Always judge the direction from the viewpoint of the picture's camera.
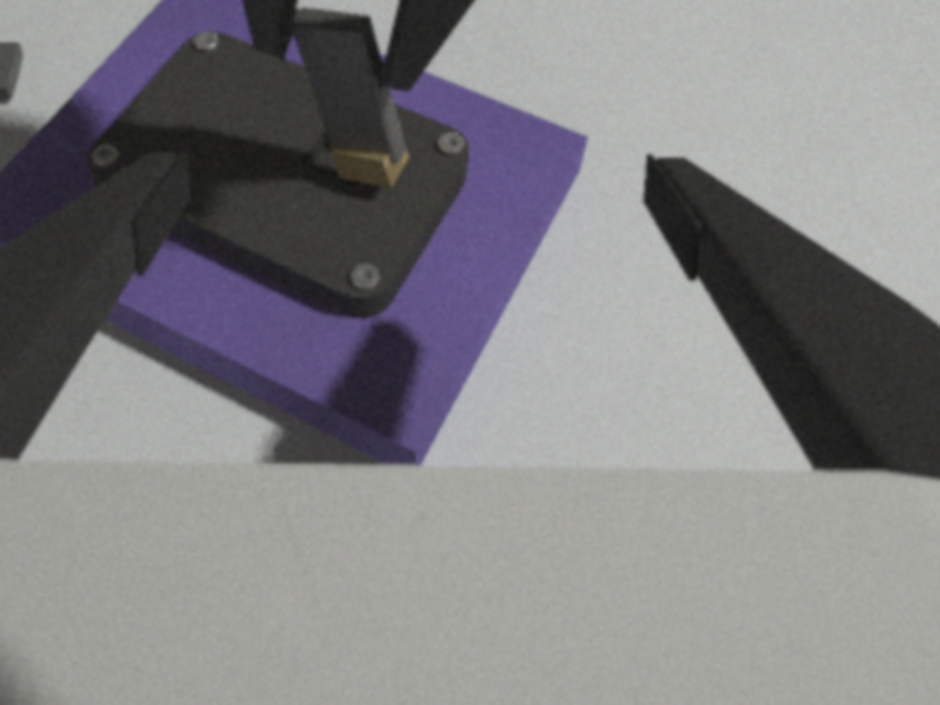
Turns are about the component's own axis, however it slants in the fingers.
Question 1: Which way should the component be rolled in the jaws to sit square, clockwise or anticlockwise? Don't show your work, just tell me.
anticlockwise

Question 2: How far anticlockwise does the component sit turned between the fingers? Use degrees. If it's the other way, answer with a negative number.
-13
